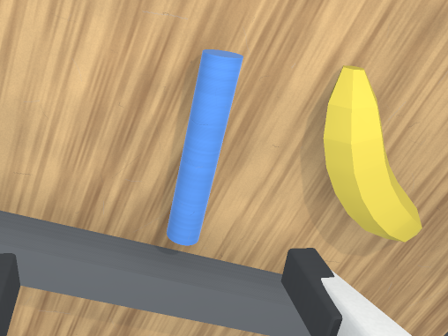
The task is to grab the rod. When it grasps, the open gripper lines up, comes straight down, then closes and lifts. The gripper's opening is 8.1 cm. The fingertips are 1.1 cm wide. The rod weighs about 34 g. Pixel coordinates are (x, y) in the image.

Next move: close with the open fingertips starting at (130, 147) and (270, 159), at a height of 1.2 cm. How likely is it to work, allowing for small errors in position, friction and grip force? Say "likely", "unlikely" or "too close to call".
too close to call
